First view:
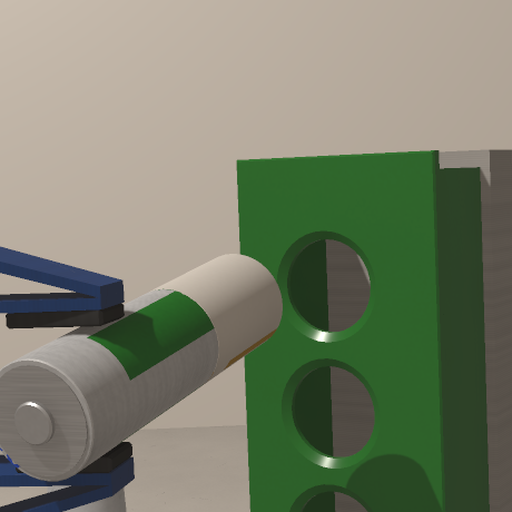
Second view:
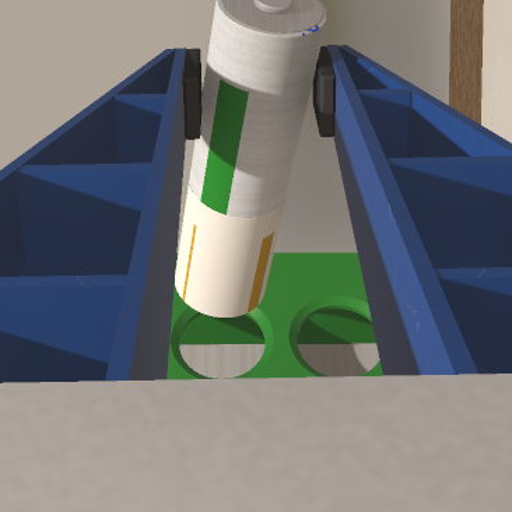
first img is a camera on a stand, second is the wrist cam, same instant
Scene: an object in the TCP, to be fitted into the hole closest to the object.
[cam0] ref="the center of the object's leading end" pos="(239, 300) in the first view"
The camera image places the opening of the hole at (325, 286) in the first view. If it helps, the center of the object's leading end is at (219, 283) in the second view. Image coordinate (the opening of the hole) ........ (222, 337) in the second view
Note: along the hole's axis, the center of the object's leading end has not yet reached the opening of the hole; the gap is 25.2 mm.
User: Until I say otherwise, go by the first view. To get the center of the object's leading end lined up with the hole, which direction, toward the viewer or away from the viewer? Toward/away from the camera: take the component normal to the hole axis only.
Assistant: Toward

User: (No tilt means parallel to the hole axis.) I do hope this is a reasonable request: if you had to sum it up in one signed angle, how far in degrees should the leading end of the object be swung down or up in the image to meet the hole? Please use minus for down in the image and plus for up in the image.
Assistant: -10°

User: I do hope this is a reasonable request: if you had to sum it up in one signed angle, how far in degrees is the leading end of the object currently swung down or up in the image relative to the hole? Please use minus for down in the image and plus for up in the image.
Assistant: +10°

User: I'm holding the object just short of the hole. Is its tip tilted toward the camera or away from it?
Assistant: Away from the camera.

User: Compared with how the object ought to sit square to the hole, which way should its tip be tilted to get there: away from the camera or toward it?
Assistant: Toward it

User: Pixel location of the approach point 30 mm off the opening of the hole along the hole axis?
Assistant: (248, 302)

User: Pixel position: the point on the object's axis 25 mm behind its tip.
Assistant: (174, 339)

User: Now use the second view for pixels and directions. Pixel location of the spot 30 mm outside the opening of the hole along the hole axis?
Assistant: (218, 248)

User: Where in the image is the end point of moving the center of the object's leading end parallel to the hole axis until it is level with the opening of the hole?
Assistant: (222, 357)

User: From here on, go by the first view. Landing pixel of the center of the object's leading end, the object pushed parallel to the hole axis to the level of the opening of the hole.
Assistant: (303, 287)
